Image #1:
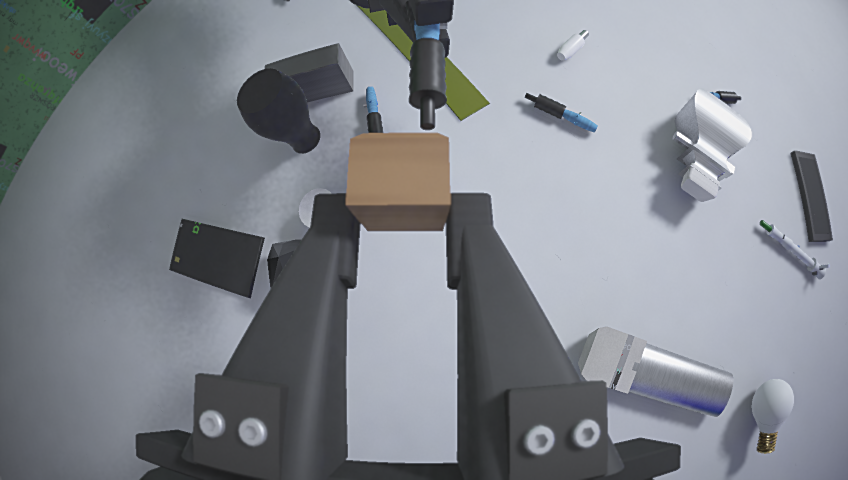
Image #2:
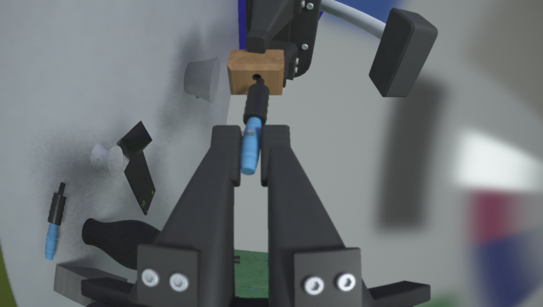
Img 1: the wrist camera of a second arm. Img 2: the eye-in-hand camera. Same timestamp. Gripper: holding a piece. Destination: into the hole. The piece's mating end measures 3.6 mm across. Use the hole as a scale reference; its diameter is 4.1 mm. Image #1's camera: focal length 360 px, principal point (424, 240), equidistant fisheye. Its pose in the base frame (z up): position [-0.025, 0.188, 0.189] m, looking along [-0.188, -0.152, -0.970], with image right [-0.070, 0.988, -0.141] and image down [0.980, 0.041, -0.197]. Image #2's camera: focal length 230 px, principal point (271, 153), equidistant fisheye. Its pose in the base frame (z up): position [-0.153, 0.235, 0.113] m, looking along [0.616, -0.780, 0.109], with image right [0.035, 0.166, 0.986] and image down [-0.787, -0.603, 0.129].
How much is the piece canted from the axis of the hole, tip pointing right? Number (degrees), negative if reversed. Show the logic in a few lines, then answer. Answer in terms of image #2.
Tip at (260, 80)
30 mm back along its center line: (252, 131)
If it were straight, that would be at (257, 131)
The difference has a component of 4.3 px left
At about 2.74 px/mm, that's 4.3 / 2.74 = 1.6 mm
Its tail end leans asin(1.6 / 30) = 3° that way, so its tip points right
Answer: 3
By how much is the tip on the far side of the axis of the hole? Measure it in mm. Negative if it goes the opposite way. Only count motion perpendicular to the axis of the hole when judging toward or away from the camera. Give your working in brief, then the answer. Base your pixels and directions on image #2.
Image #2: tip at (260, 80), hole at (256, 77)
Image #1: tip at (427, 126), hole at (417, 152)
Let g be the gap along the axis, d the offset away from image #2's camera, and s the offset to the right in image #2
s ≈ 1.9 mm
In image #2 it looks 1.4 mm out along the axis: 0.6 g + 0.8 d - 0.01 s = 1.4
In image #1 it looks 6.1 mm out along the axis: 0.92 g - 0.04 d + 0.39 s = 6.1
Solving: g = 5.7 mm, d = -2.5 mm
Answer: -2.5
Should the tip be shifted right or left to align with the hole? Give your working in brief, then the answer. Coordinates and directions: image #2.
Tip at (260, 80), hole at (256, 77)
Gap along the axis ≈ 5.7 mm
Pushed straight in, it lands at (261, 73)
Its miss has a component of 3.9 px right
Scale that way ≈ 2.12 px/mm
Offset = 3.9 / 2.12 = 1.8 mm
Answer: left
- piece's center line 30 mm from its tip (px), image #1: (427, 35)
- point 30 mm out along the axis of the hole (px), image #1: (418, 52)
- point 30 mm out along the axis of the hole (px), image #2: (252, 124)
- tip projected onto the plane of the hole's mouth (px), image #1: (427, 149)
